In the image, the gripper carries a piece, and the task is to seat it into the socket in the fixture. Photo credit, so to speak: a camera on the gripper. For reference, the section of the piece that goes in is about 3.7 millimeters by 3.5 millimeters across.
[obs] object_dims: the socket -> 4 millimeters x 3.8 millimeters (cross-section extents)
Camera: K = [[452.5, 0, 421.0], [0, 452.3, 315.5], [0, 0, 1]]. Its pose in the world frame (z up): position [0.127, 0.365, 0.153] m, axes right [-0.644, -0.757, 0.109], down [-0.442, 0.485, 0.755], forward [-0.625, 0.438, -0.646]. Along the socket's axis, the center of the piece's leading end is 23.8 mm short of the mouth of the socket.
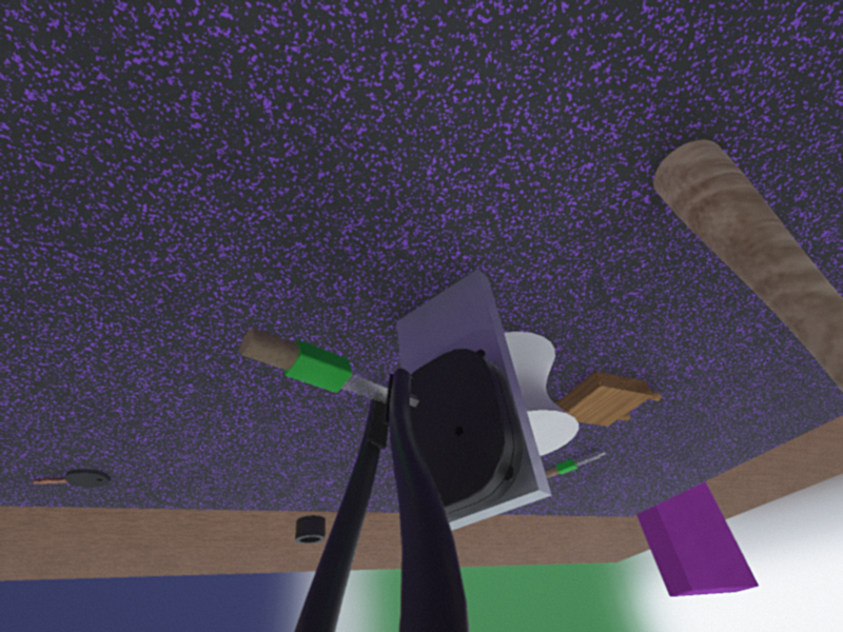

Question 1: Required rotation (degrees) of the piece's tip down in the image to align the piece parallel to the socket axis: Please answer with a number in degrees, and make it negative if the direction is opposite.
5
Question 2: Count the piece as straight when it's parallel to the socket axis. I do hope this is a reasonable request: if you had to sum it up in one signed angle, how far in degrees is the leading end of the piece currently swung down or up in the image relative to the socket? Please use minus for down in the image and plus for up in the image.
+5°
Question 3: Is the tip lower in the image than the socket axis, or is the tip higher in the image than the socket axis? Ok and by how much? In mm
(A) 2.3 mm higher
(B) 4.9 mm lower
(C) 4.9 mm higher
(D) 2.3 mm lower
A
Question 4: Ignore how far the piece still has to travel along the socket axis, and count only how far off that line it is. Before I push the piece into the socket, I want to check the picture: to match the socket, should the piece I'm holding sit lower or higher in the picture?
lower
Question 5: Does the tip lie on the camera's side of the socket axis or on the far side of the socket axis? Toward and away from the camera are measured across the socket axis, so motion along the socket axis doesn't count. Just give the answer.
far side
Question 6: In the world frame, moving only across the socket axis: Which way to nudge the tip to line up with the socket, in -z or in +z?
+z
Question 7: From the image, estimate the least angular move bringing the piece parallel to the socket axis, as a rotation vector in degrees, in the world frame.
[0, 0, -7]
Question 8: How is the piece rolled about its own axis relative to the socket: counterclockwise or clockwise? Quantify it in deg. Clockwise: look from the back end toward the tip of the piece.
Can't tell exactly from this view: somewhere between 7 degrees counterclockwise and 39 degrees counterclockwise. A closer look or another angle would help.
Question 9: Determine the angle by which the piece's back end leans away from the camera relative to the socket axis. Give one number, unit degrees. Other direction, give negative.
5
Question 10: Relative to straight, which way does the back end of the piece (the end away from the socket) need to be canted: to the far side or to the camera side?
Camera side
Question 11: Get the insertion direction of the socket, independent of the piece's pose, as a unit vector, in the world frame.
[-1.00, 0.00, 0.00]
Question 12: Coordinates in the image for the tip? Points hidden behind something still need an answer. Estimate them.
(415, 401)
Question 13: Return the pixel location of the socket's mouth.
(459, 430)
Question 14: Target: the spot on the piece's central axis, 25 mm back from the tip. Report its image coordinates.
(353, 379)
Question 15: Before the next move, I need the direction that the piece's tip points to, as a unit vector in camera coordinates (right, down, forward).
[0.73, 0.38, 0.57]
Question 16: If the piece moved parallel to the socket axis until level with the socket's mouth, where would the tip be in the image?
(457, 422)
